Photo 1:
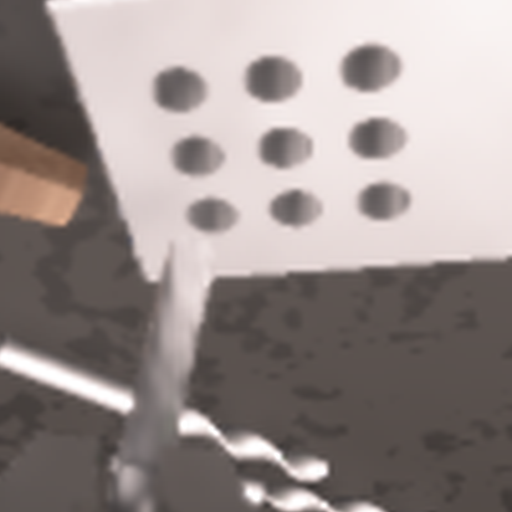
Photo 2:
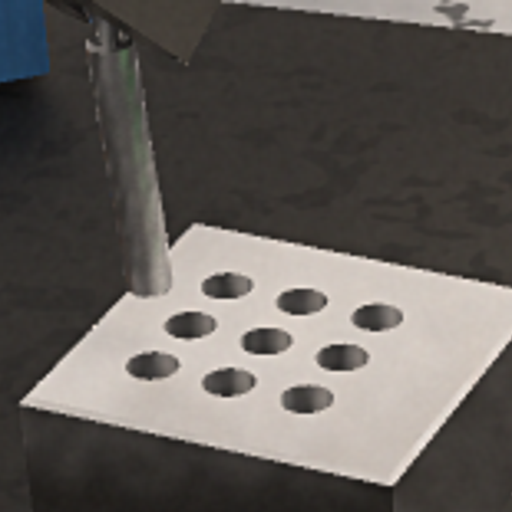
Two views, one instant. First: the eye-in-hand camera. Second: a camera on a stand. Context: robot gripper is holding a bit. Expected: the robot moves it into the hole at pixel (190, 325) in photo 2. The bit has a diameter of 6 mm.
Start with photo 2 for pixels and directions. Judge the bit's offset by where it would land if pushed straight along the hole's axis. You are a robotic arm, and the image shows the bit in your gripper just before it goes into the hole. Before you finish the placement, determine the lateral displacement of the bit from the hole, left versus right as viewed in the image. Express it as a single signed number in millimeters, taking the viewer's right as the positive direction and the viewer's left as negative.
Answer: -4.5 mm

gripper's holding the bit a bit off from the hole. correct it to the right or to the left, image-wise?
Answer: to the right

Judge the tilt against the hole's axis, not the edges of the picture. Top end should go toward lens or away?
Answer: toward

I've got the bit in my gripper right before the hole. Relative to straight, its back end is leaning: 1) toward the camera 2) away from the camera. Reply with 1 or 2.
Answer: 2

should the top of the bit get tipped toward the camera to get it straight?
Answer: yes

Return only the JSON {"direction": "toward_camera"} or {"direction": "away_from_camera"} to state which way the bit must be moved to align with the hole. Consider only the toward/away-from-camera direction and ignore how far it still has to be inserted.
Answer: {"direction": "away_from_camera"}

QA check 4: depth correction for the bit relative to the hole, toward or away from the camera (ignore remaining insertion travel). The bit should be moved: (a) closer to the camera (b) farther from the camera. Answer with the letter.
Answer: b

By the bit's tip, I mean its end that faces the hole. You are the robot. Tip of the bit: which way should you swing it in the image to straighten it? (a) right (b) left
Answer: b
